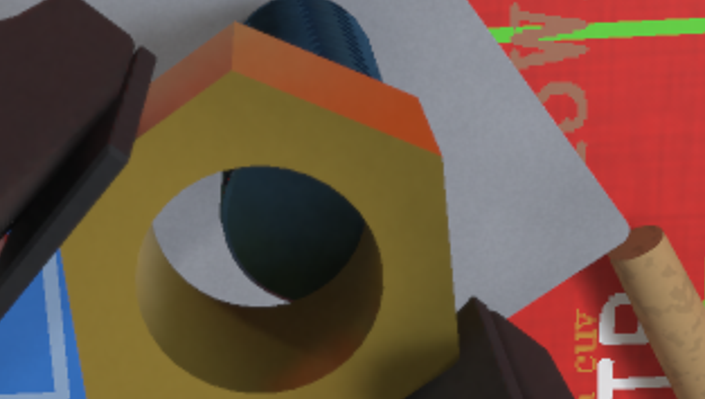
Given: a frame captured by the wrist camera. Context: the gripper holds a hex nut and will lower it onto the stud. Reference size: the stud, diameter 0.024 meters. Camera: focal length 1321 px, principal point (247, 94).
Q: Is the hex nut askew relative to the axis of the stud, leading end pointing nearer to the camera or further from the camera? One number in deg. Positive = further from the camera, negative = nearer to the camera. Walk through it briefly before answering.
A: If it were straight, the hex nut would be seen about 21° from end-on
It's seen about 21° from end-on
Its rear end leans 21 - 21 = 0°
So: 0
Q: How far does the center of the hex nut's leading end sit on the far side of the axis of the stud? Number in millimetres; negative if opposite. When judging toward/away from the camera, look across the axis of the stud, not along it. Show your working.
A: Leading end at (258, 207), stud at (320, 218)
Gap along the axis ≈ 1.5 mm
Pushed straight on, it lands at (258, 203)
Its miss has a component of 19.6 px nearer to the camera
Scale that way ≈ 8.05 px/mm
Offset = 19.6 / 8.05 = 2.4 mm
So: -2.4
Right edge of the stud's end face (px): (413, 212)
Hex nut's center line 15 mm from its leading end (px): (259, 260)
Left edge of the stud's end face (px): (227, 224)
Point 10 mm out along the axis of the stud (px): (325, 252)
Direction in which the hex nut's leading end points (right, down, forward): [0.00, -0.29, 0.96]
